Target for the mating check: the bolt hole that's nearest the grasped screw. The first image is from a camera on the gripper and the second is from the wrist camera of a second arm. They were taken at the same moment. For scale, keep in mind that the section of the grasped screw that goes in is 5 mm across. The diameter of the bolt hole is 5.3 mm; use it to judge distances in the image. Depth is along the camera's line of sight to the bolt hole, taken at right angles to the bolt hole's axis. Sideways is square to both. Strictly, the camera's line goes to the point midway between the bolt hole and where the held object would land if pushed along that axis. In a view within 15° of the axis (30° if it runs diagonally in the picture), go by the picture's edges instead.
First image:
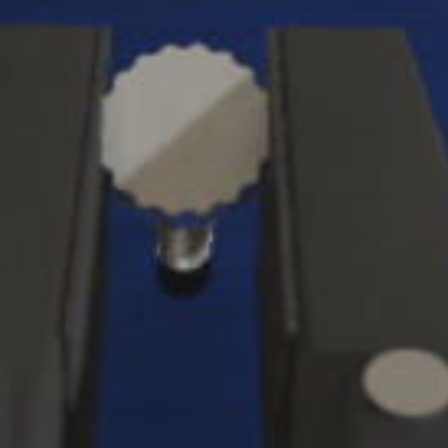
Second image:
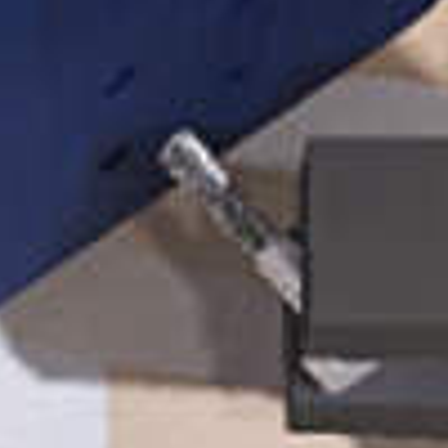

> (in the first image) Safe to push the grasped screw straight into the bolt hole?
Yes. It's lined up and straight, so slide it straight in.
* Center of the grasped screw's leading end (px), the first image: (183, 242)
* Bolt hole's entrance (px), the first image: (183, 270)
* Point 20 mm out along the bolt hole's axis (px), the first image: (184, 216)
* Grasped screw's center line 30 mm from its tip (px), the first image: (185, 146)
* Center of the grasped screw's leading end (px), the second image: (175, 145)
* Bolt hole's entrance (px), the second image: (119, 81)
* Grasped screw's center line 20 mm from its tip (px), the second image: (284, 265)
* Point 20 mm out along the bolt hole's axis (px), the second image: (224, 199)
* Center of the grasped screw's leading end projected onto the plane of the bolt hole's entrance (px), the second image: (119, 81)
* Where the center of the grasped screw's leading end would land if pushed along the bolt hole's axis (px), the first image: (183, 270)
